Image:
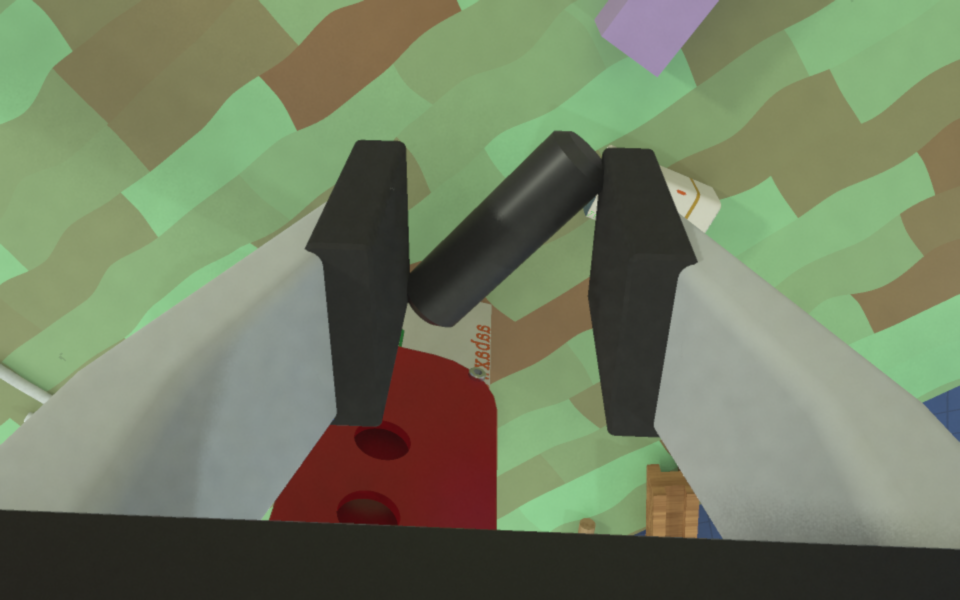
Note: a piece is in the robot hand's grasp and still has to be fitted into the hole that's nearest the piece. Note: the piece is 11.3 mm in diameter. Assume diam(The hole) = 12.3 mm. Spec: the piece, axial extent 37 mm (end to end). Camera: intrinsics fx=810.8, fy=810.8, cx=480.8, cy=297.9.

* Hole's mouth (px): x=368, y=514
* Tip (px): x=424, y=306
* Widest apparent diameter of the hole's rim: 64 px
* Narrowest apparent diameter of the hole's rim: 48 px
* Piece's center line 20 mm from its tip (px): x=508, y=227
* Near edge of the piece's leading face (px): x=421, y=318
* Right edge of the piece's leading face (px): x=442, y=321
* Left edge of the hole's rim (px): x=337, y=506
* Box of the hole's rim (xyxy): [336, 490, 400, 539]
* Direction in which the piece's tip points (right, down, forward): [-0.68, 0.62, 0.39]
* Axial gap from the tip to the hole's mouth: 46 mm
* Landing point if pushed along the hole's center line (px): x=371, y=503
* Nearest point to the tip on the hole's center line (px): x=422, y=316

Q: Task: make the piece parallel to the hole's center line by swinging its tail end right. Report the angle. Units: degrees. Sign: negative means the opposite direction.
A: -27.8

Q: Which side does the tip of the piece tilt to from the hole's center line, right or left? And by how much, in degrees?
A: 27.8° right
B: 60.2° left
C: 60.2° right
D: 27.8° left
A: D

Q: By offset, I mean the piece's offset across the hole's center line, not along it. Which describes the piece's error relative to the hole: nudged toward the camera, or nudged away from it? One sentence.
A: It's nudged away from the camera.

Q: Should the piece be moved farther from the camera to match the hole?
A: No
